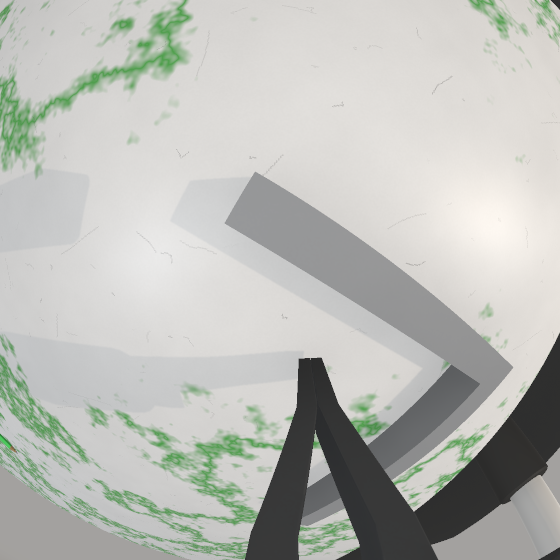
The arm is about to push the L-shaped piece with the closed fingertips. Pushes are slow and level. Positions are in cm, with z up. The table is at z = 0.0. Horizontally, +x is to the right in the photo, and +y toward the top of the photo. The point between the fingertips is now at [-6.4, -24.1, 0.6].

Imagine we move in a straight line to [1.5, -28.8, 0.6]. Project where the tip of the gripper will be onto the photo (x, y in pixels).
[441, 423]

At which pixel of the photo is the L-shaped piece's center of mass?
[390, 414]

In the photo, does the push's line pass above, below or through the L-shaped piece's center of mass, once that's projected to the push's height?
Through it

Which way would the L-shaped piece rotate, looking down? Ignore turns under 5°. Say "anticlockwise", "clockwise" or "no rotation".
no rotation
